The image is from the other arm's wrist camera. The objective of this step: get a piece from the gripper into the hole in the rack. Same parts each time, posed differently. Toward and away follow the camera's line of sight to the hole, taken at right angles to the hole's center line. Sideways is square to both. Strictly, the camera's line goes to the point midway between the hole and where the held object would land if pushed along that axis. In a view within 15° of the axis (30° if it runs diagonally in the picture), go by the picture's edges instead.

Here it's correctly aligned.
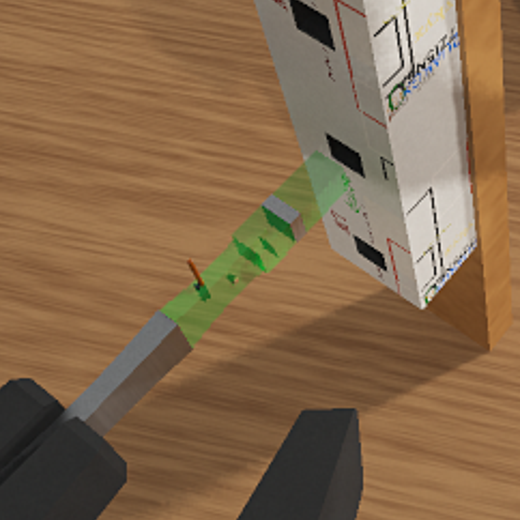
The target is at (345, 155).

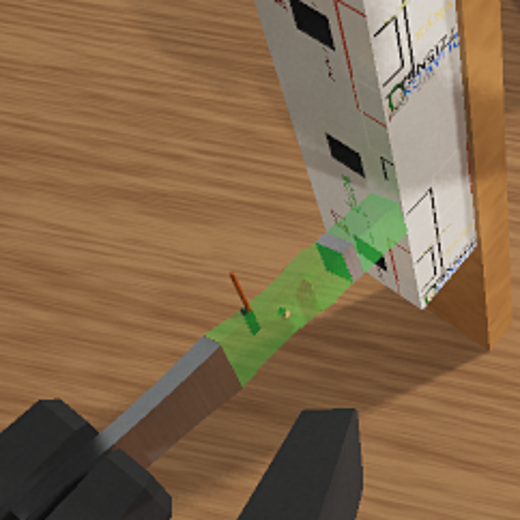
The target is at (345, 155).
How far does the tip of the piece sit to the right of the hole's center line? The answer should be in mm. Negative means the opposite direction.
9.7

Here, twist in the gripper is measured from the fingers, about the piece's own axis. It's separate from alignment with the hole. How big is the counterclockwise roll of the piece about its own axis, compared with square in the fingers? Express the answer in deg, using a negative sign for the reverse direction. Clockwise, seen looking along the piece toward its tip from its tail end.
20

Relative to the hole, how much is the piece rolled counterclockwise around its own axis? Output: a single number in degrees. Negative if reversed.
20

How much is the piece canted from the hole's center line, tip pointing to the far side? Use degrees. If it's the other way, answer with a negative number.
7

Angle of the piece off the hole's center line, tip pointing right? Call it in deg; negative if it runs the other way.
5
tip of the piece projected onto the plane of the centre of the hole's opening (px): (407, 193)
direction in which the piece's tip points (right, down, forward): [0.60, -0.57, 0.57]

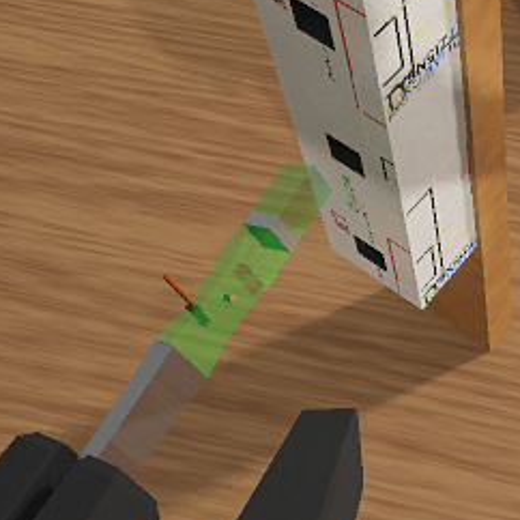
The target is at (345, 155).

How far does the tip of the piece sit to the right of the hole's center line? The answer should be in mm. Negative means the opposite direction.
-1.5

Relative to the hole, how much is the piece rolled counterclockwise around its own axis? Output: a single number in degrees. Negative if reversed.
24

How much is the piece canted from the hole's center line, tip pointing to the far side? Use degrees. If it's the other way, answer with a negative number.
6

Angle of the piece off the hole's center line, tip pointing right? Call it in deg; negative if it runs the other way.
-9
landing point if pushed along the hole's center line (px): (339, 146)
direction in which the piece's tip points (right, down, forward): [0.42, -0.74, 0.52]

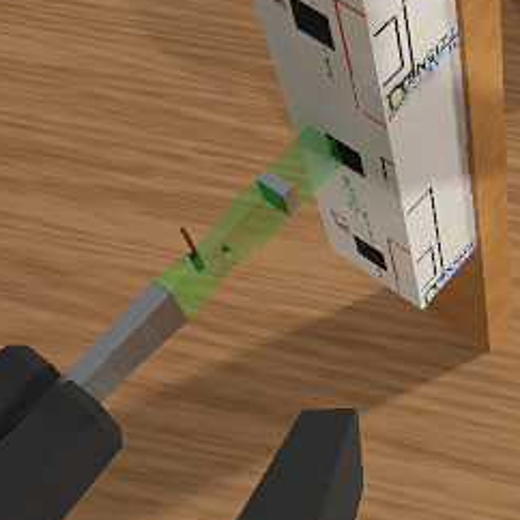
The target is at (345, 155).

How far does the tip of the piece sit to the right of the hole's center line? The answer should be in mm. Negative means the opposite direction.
-3.0

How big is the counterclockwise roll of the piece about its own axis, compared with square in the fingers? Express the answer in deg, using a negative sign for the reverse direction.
0

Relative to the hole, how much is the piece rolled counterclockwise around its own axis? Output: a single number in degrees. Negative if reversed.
3

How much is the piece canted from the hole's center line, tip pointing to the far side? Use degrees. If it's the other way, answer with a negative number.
1
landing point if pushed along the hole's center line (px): (327, 143)
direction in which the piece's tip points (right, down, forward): [0.58, -0.67, 0.47]

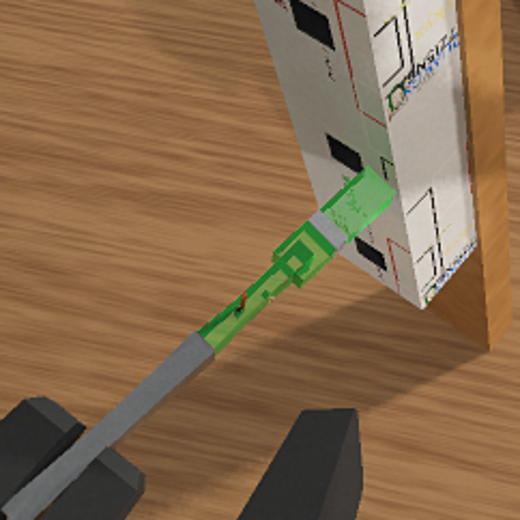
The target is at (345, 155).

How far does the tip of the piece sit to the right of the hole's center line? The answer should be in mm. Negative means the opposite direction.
6.0

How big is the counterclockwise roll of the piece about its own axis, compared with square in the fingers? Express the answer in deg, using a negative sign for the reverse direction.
0

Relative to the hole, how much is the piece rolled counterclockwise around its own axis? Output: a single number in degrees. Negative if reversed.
-21

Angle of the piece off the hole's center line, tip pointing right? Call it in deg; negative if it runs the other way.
4
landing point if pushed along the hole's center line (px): (395, 168)
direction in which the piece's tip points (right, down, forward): [0.64, -0.63, 0.43]

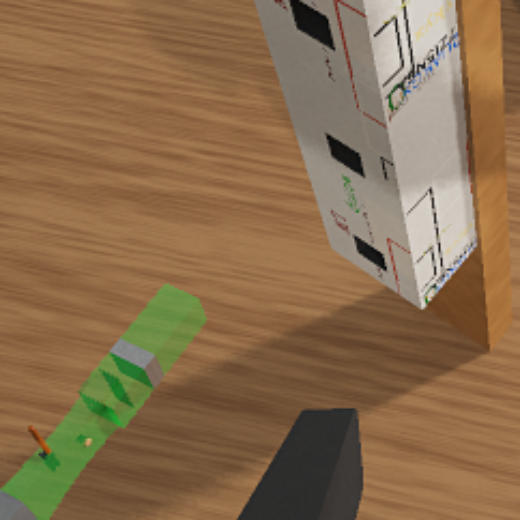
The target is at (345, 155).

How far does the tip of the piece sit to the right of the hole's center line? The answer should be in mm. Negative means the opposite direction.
-1.5

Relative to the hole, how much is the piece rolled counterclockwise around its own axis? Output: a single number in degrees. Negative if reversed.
1

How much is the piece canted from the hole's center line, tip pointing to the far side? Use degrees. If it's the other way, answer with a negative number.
9

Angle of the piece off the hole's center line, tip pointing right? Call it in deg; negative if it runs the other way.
-6
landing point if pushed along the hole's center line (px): (339, 145)
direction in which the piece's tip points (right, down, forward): [0.43, -0.69, 0.58]

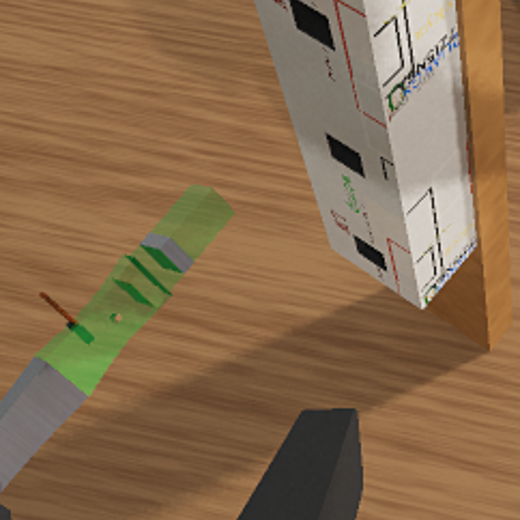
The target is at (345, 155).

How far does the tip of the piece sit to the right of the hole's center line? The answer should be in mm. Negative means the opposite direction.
-8.7

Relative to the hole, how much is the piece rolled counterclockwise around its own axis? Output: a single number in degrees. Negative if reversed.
30

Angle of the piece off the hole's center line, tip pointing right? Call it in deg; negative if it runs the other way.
-5
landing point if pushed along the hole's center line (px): (290, 123)
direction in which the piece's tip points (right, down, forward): [0.50, -0.72, 0.48]

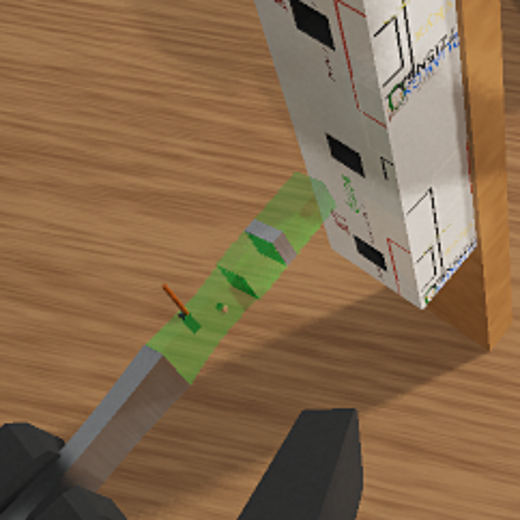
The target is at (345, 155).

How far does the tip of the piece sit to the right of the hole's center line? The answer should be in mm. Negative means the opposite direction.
0.3

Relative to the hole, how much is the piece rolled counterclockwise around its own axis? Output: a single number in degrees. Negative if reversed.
14

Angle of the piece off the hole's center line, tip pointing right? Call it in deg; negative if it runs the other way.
-4
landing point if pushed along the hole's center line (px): (350, 153)
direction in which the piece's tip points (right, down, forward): [0.52, -0.71, 0.47]
